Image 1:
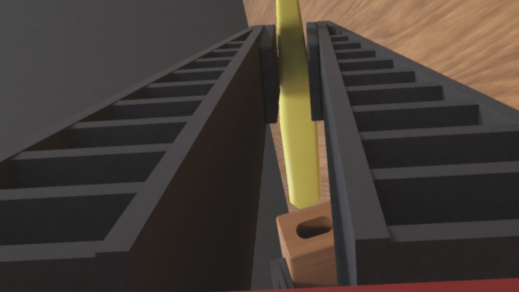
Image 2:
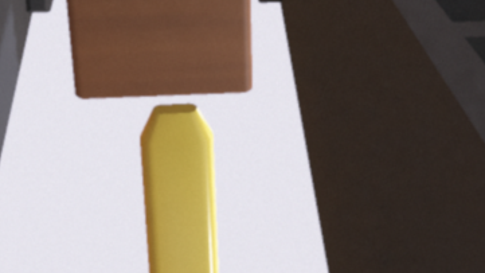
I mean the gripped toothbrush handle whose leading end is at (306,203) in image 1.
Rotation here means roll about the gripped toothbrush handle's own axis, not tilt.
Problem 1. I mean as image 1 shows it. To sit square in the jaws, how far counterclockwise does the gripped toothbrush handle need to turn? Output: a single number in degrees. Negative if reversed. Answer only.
-15
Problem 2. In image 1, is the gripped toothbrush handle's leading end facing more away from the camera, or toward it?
Away
